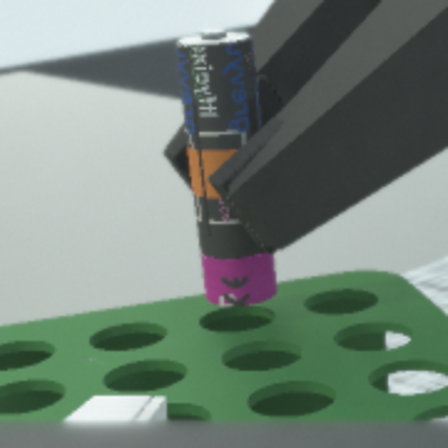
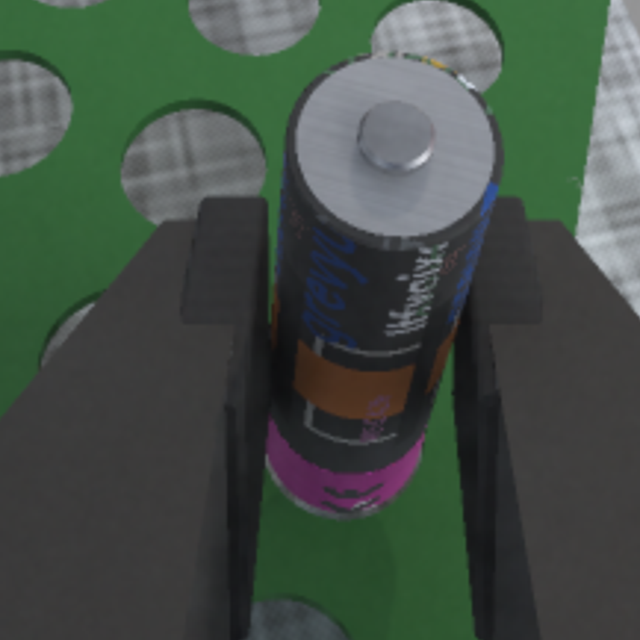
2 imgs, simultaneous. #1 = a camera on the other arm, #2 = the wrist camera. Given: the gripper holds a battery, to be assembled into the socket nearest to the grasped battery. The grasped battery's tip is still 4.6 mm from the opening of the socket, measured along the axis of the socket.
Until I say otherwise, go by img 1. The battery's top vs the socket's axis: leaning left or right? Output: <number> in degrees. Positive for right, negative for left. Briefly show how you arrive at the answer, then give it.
Tip at x=241, y=295
50 mm back along its center line: x=213, y=38
If it were straight, that would be at x=214, y=38
The difference has a component of 0.5 px left
At about 5.47 px/mm, that's 0.5 / 5.47 = 0.1 mm
Its top leans asin(0.1 / 50) = 0° that way
Answer: 0
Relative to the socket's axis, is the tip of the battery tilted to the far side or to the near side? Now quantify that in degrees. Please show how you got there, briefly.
If it were straight, the battery would be seen about 71° from end-on
It's seen about 71° from end-on
Its top leans 71 - 71 = 0°
Answer: 0°
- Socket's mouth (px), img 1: x=237, y=318
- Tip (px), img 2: x=342, y=427
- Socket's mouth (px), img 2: x=342, y=429
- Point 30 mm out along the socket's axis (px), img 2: x=368, y=288
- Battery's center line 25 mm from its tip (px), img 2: x=364, y=308
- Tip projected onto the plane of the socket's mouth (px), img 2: x=339, y=446
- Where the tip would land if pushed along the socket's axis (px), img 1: x=244, y=317
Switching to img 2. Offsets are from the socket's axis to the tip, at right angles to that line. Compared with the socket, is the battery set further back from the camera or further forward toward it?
Further forward
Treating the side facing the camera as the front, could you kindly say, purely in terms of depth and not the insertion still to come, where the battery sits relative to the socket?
In front of it
